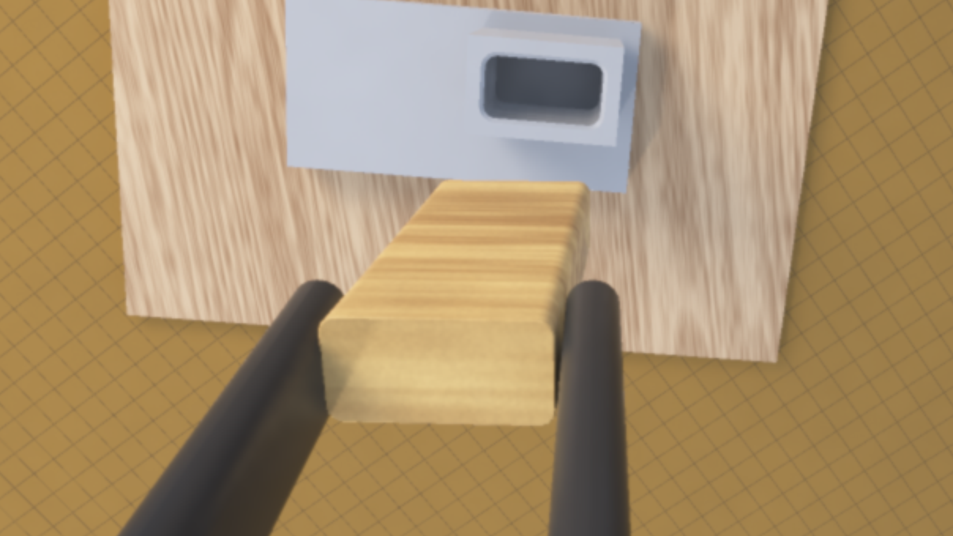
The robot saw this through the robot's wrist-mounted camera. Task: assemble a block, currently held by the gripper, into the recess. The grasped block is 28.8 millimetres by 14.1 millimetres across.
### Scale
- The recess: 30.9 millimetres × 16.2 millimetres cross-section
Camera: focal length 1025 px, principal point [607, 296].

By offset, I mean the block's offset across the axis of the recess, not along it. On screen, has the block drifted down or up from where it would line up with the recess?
Down

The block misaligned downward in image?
Yes

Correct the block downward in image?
No

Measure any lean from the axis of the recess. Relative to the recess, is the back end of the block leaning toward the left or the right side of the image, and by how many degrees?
Toward the left side, 3.3 degrees

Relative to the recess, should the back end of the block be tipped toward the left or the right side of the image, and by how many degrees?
Toward the right side, 3.3 degrees

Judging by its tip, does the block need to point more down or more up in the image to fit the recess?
down

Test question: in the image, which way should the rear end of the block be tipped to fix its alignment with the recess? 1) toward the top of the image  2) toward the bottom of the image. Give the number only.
1

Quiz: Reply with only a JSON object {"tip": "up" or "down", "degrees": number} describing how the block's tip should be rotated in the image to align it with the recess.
{"tip": "down", "degrees": 2.2}

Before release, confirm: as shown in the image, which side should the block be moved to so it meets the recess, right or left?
Right

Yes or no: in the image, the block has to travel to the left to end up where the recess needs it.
No

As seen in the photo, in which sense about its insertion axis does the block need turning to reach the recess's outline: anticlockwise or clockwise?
clockwise

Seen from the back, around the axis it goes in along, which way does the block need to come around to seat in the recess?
Clockwise
